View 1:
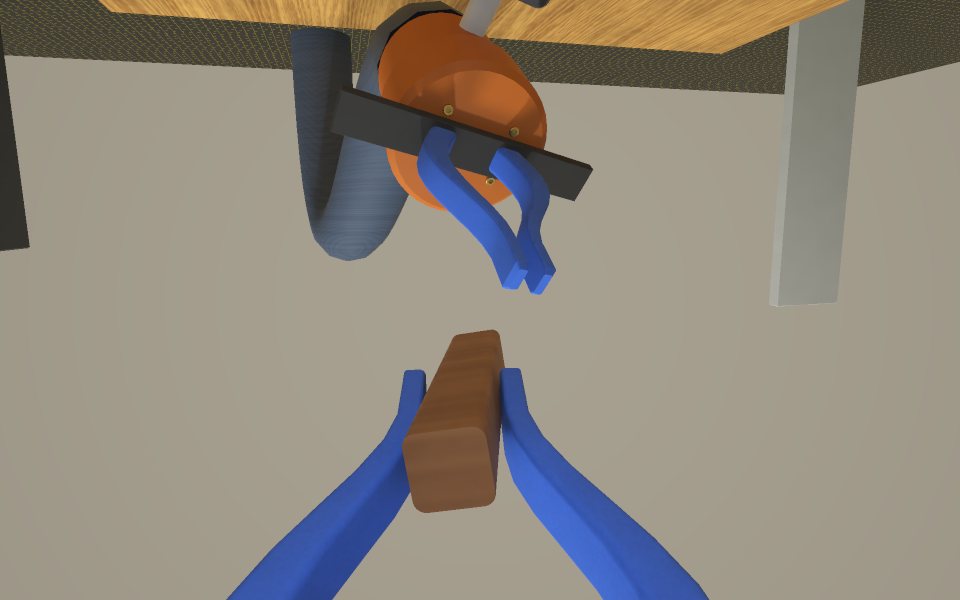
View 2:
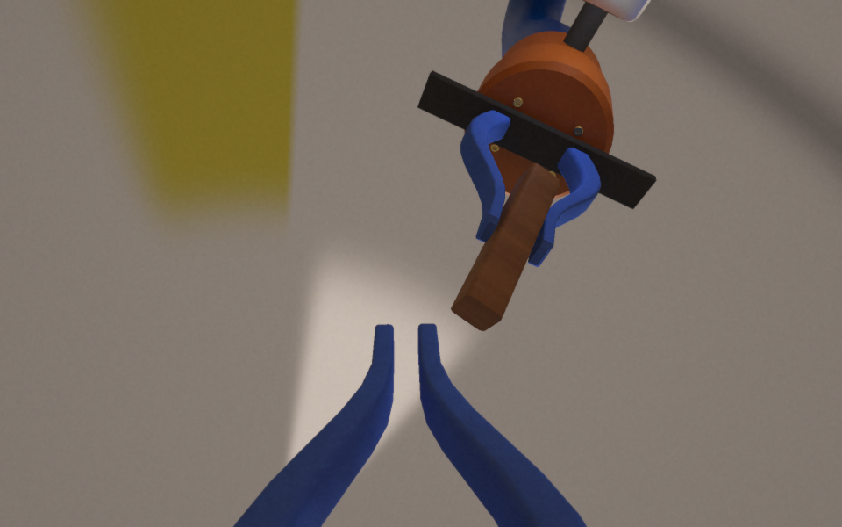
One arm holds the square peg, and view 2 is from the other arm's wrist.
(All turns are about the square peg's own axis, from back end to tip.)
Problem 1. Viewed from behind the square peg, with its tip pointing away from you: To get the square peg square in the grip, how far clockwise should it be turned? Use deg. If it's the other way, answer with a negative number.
9

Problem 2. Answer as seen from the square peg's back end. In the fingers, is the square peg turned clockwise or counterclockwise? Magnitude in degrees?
9 deg counterclockwise

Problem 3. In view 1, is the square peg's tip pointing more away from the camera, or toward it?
Away
